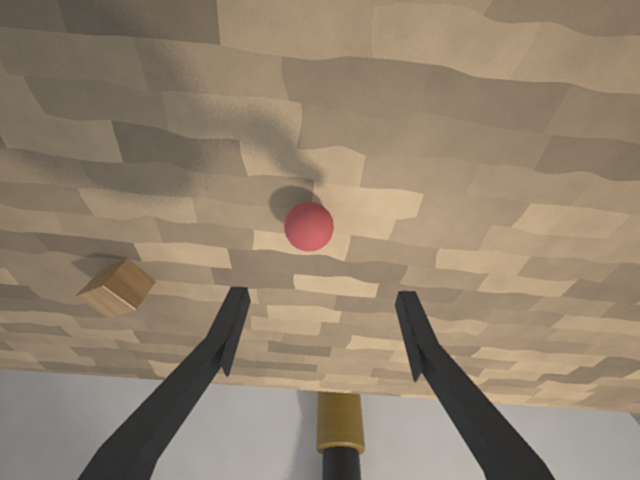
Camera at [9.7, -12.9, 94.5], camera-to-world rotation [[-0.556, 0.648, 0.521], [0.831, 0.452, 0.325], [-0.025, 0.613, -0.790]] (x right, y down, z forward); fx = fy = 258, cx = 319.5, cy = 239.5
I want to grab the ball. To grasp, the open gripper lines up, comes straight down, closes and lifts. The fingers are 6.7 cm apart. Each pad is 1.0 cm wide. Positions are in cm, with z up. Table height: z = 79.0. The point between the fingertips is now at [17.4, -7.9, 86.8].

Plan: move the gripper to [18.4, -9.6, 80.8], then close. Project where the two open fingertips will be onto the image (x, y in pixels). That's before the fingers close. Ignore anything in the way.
[240, 219] and [344, 221]

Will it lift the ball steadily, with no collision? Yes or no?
Yes
